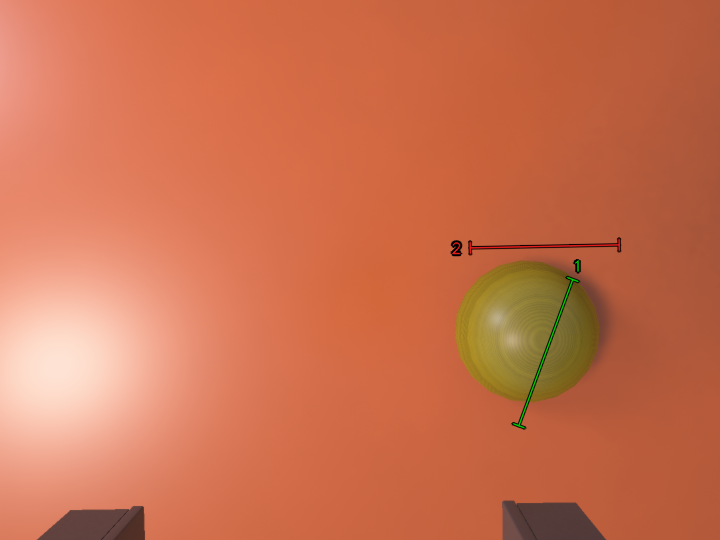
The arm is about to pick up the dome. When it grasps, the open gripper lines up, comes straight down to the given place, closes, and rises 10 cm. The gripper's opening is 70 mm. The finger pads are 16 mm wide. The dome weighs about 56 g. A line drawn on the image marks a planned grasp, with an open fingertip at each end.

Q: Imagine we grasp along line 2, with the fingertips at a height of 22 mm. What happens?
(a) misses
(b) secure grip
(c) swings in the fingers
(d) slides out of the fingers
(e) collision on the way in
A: a
